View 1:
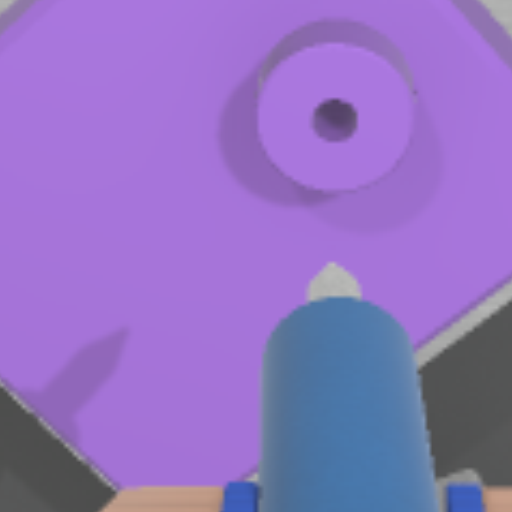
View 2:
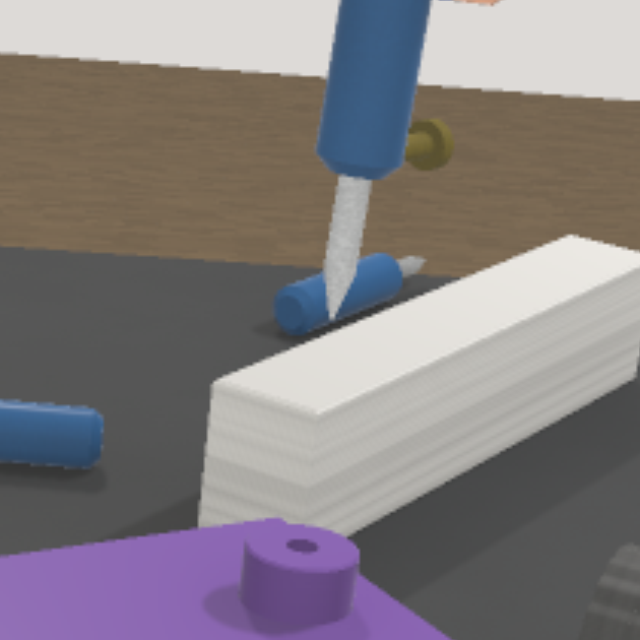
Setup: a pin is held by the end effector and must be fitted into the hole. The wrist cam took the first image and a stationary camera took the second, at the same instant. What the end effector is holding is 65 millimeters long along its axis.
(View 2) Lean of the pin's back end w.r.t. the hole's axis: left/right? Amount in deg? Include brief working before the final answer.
Tip at [331, 317]
30 mm back along its center line: [369, 96]
If it were straight, that would be at [359, 98]
The difference has a component of 9.7 px right
At about 7.67 px/mm, that's 9.7 / 7.67 = 1.3 mm
Its back end leans asin(1.3 / 30) = 2° that way, so its tip points left
So: right, 2 degrees
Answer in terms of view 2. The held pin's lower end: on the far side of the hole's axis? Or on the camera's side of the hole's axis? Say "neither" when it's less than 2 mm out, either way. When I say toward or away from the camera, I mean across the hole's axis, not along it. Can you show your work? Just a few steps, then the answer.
View 2: tip at [331, 317], hole at [302, 545]
View 1: tip at [332, 265], hole at [334, 120]
Let g be the gap along the axis, d the offset away from view 2's camera, and s the offset to the right in view 2
s ≈ 0.1 mm
In view 2 it looks 31.2 mm out along the axis: 0.92 g + 0.39 d = 31.2
In view 1 it looks 12.5 mm out along the axis: 0.35 g - 0.93 d - 0.12 s = 12.5
Solving: g = 34.2 mm, d = -0.6 mm
So: neither
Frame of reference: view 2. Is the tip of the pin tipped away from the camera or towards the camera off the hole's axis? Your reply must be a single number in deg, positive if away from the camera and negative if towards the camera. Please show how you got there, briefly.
Tip at [331, 317]
30 mm back along its center line: [369, 96]
If it were straight, that would be at [359, 98]
The difference has a component of 3.1 px away from the camera
At about 1.61 px/mm, that's 3.1 / 1.61 = 1.9 mm
Its back end leans asin(1.9 / 30) = 4° that way, so its tip points towards the camera
So: -4
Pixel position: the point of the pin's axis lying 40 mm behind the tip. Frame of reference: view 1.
[346, 477]
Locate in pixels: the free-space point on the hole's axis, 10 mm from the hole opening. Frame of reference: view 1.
[333, 156]
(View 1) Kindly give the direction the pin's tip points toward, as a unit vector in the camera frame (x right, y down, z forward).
[-0.05, -0.53, 0.85]
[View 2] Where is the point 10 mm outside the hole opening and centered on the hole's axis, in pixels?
[310, 480]
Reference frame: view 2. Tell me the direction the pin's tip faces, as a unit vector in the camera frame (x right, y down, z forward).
[-0.14, 0.93, 0.35]
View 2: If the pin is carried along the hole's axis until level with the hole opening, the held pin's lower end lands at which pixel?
[302, 547]
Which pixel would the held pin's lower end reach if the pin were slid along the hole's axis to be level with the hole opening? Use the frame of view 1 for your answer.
[336, 126]
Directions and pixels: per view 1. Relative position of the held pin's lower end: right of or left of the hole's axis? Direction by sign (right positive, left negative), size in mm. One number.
+0.2
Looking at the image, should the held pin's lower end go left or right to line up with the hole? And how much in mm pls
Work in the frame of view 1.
left, 0.2 mm
